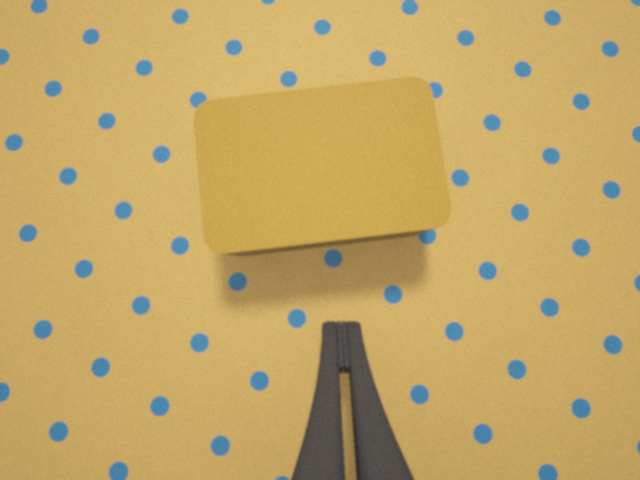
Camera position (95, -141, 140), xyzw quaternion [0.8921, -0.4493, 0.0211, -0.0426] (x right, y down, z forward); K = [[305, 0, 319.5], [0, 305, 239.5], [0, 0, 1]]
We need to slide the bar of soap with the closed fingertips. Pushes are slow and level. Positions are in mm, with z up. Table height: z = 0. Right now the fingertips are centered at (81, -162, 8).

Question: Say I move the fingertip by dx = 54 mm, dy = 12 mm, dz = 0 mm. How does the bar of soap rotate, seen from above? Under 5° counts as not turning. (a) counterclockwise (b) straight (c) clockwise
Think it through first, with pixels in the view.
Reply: The push goes from (341, 324) to (390, 207).
In the view, it goes mostly up.
The center of mass is at (320, 173). Projected to the push's height, it's at (320, 178).
The push's line passes right of the center of mass.
Pushing up, right of the center of mass, turns it counterclockwise.
Answer: a
